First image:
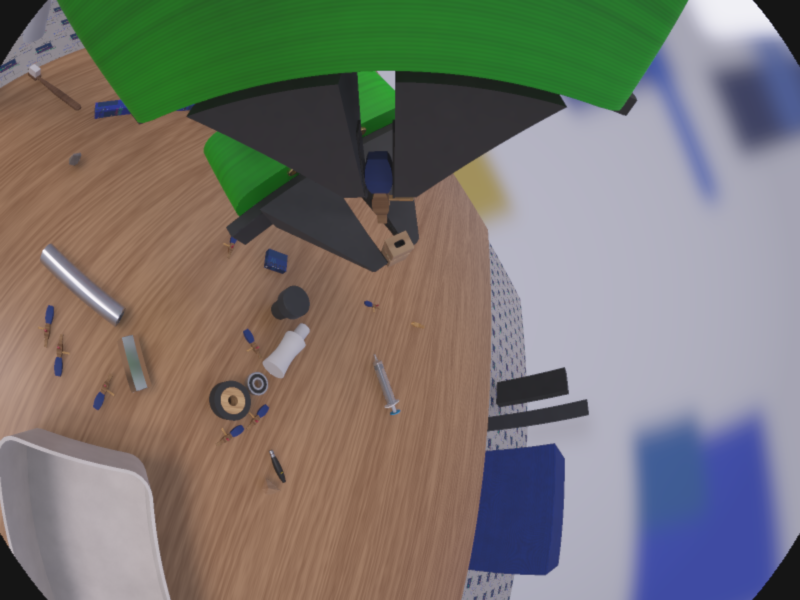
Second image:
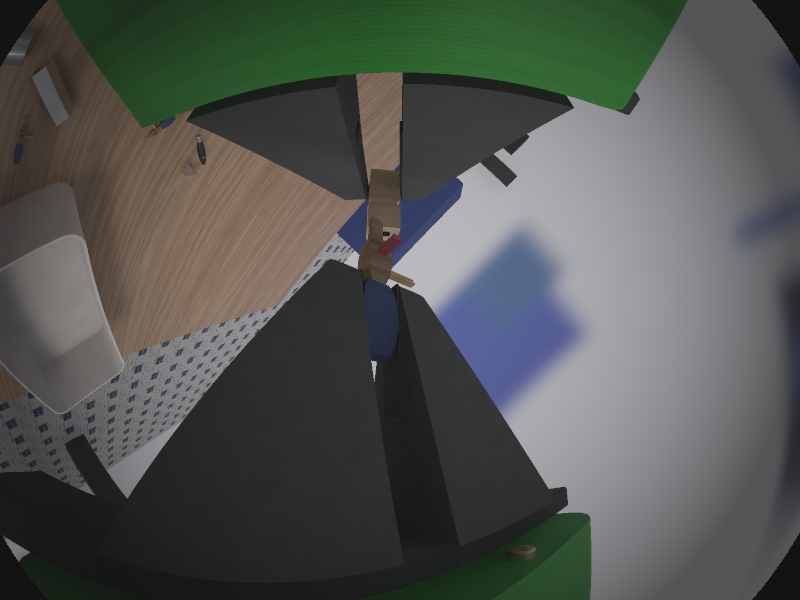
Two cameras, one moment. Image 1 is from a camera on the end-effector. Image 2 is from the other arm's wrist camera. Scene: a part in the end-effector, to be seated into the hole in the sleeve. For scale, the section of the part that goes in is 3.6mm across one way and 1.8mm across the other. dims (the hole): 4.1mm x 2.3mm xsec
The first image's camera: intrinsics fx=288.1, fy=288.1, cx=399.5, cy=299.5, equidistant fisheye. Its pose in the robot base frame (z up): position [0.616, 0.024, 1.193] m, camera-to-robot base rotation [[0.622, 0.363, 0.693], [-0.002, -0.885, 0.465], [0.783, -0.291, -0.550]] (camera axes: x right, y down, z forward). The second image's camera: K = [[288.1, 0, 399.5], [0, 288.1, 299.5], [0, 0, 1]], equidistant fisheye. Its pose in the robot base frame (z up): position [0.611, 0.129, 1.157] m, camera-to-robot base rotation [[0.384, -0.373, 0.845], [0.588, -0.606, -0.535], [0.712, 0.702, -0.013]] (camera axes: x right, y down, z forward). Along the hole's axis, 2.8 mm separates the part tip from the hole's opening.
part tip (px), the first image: [382, 221]
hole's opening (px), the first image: [399, 243]
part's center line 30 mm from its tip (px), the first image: [378, 168]
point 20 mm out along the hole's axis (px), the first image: [408, 227]
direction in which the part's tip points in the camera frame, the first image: [-0.02, 0.28, 0.96]
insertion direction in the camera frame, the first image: [-0.14, 0.07, 0.99]
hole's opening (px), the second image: [382, 233]
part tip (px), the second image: [376, 221]
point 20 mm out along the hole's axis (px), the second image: [381, 299]
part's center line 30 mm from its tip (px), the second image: [373, 329]
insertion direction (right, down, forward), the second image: [-0.01, -0.95, 0.32]
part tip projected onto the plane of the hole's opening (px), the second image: [376, 212]
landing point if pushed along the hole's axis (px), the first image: [381, 224]
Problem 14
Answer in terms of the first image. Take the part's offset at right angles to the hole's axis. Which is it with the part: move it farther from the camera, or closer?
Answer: Move it closer to the camera, 5 mm.
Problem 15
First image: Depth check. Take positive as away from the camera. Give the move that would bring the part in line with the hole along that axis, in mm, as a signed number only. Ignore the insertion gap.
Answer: -5
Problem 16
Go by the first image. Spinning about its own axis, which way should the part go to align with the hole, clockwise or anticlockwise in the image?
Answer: It should go anticlockwise.
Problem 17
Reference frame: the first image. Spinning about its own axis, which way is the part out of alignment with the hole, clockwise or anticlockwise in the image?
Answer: It's out clockwise.
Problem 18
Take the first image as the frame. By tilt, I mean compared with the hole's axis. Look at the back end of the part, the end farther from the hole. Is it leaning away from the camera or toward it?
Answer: Away
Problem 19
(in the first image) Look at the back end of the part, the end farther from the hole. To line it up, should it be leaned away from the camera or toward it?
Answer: Toward it
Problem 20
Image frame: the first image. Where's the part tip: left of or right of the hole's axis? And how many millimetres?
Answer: left, 9 mm
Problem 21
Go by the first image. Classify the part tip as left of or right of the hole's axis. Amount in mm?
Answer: left, 9 mm
